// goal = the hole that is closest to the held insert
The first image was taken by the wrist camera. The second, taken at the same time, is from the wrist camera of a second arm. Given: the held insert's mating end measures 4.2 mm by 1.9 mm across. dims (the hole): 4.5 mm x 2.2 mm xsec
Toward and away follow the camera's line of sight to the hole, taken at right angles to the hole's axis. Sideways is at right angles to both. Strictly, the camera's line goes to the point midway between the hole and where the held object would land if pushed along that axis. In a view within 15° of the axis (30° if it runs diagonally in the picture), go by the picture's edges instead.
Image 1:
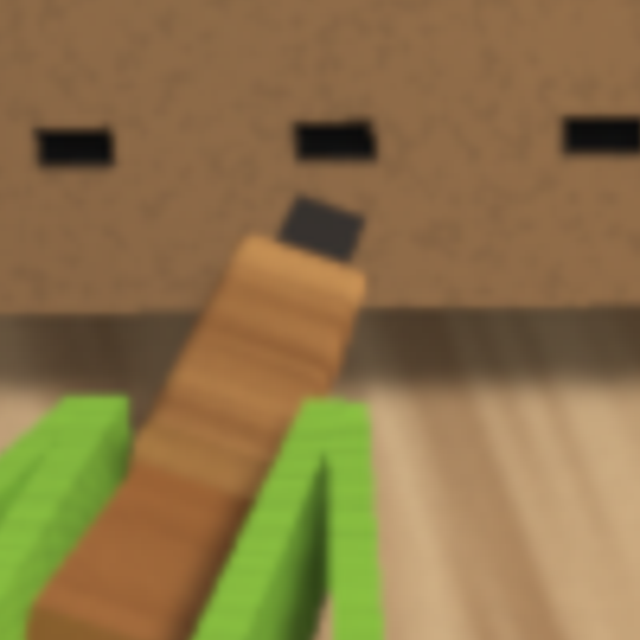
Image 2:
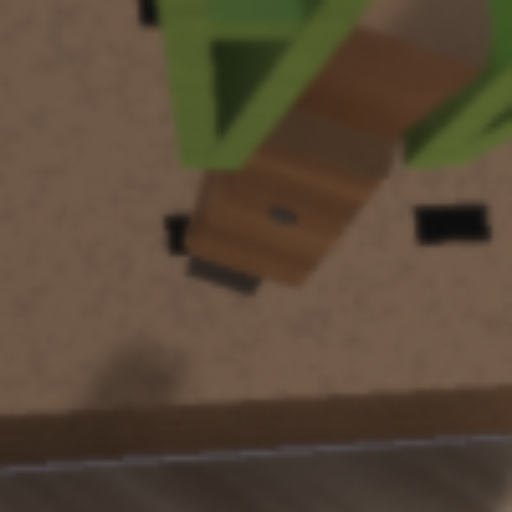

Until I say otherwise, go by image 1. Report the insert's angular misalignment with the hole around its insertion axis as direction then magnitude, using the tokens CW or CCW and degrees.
CW 21.3
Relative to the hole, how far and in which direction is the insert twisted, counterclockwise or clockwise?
It's twisted 21.3° clockwise.
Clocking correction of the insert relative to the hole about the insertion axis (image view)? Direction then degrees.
CCW 21.3 deg
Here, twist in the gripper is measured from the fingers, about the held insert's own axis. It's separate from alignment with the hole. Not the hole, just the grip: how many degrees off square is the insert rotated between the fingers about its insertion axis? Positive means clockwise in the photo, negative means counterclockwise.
19.8°
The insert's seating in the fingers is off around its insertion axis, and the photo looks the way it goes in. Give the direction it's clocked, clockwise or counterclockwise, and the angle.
clockwise, 19.8°
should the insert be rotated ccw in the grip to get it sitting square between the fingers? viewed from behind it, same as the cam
yes
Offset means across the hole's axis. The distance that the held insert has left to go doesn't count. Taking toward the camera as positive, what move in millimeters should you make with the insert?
2.9 mm
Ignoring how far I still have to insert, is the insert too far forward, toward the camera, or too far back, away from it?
It's too far back.
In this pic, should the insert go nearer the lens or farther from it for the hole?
Nearer
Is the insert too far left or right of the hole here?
right
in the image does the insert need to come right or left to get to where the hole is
left
